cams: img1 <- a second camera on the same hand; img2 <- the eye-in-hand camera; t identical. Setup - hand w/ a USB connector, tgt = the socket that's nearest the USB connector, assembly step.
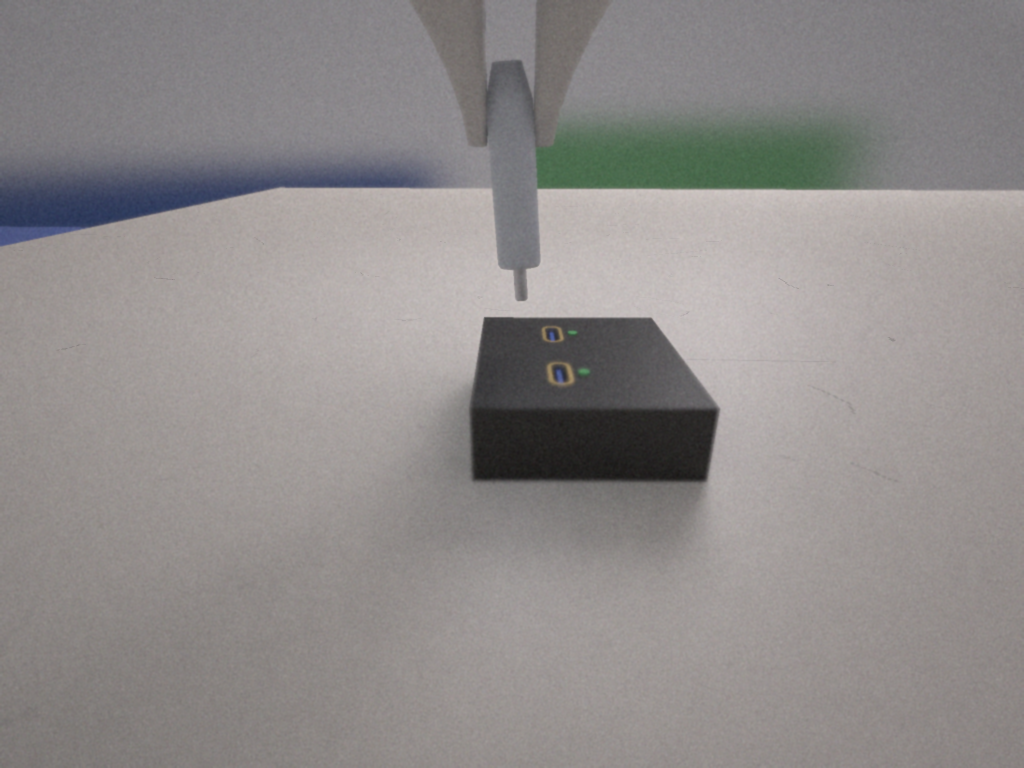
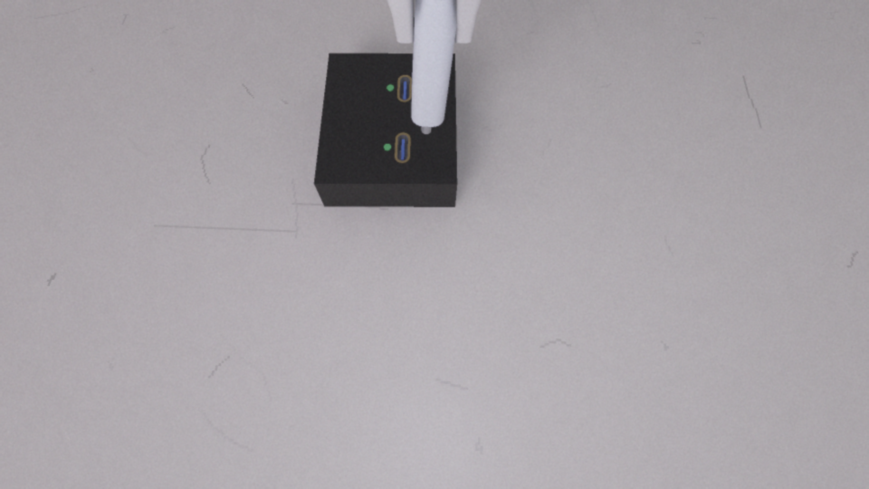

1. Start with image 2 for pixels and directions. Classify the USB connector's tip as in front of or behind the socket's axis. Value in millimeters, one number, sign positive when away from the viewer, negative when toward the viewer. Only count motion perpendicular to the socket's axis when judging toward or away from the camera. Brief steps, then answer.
Image 2: tip at (426, 121), socket at (402, 147)
Image 1: tip at (521, 295), socket at (552, 334)
Let g be the gap along the axis, d the offset away from image 2's camera, and s the offset to the right in image 2
s ≈ 6.9 mm
In image 2 it looks 6.1 mm out along the axis: 0.57 g + 0.82 d - 0.04 s = 6.1
In image 1 it looks 7.6 mm out along the axis: 0.94 g - 0.33 d - 0.05 s = 7.6
Solving: g = 9.0 mm, d = 1.5 mm
=> 1.5
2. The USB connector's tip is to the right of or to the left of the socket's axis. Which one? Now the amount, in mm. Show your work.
Tip at (426, 121), socket at (402, 147)
Gap along the axis ≈ 9.0 mm
Pushed straight in, it lands at (426, 141)
Its miss has a component of 24.4 px to the right
Scale that way ≈ 3.53 px/mm
Offset = 24.4 / 3.53 = 6.9 mm
=> 6.9 mm right
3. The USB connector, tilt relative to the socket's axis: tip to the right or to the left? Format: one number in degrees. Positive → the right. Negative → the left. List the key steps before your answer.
Tip at (426, 121)
30 mm back along its center line: (433, 32)
If it were straight, that would be at (424, 32)
The difference has a component of 9.8 px to the right
At about 4.78 px/mm, that's 9.8 / 4.78 = 2.1 mm
Its upper end leans asin(2.1 / 30) = 4° that way, so its tip points to the left
=> -4
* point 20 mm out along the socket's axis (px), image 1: (555, 239)
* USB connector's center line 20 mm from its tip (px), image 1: (514, 193)
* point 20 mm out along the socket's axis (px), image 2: (397, 100)
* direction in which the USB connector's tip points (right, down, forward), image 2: [-0.07, 0.39, 0.92]
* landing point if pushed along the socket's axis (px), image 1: (521, 337)
